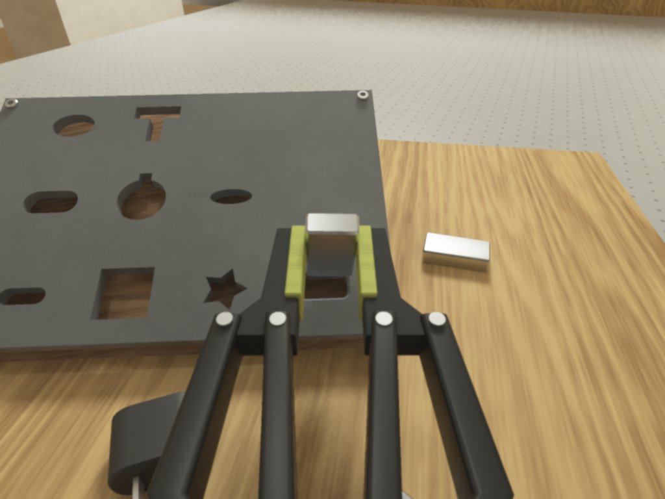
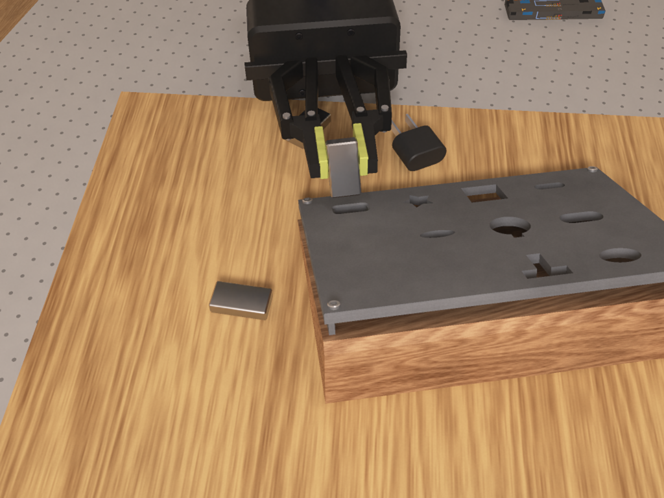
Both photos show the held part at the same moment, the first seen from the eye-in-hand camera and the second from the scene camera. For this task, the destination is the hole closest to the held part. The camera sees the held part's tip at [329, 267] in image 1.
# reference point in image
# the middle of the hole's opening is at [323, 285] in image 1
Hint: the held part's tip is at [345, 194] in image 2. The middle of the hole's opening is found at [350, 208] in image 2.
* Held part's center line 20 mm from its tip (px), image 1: [331, 242]
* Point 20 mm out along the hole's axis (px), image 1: [322, 264]
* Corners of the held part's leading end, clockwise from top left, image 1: [309, 259], [349, 260], [350, 275], [309, 274]
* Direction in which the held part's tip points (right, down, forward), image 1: [-0.03, 0.48, 0.87]
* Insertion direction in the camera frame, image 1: [-0.01, 0.46, 0.89]
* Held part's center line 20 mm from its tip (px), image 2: [343, 162]
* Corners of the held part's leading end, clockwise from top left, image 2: [331, 193], [358, 190], [360, 194], [332, 198]
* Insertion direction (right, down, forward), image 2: [0.06, 0.88, 0.46]
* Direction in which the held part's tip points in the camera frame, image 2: [0.09, 0.87, 0.49]
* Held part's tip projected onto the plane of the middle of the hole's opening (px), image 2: [346, 210]
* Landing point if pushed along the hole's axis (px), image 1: [329, 278]
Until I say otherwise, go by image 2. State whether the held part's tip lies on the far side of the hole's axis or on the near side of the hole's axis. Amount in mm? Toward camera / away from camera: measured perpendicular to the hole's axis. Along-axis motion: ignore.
Near side, 3.4 mm
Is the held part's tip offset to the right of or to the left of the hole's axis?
Left
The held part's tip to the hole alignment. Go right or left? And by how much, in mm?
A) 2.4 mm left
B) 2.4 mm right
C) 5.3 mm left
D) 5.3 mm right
B
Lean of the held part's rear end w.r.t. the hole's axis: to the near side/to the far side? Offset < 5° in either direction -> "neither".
neither
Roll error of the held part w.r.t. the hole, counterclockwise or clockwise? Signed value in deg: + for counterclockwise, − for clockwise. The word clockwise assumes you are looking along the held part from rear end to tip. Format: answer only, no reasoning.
-2
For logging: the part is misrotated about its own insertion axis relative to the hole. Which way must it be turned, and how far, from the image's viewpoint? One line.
counterclockwise 2 degrees
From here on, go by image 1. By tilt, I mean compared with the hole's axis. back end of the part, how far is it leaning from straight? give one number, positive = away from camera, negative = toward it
+2°
